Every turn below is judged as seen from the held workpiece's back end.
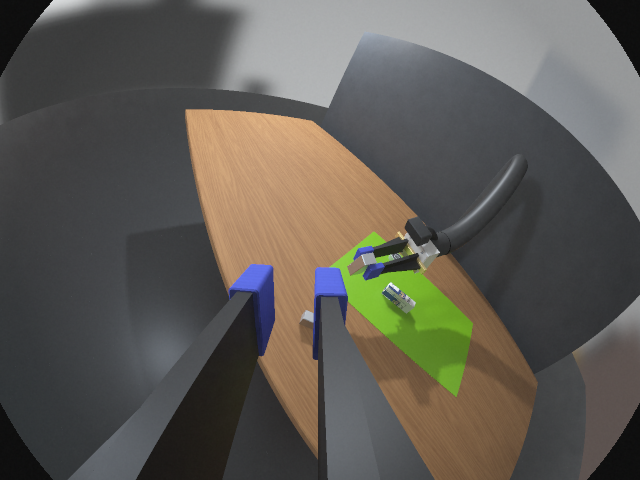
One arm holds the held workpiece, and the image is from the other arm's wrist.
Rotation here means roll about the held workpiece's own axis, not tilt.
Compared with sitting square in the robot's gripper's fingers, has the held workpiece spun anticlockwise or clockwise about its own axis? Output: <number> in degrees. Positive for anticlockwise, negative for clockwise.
16
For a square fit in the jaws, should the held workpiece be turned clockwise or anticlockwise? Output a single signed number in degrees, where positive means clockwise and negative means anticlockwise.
16
